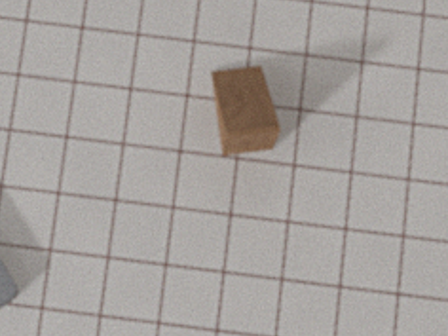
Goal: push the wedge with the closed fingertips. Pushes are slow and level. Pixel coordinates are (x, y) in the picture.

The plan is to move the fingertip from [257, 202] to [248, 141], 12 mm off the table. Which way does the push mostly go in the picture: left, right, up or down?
up

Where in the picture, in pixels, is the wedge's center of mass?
[245, 116]

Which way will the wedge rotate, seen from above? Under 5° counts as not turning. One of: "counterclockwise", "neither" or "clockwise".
neither
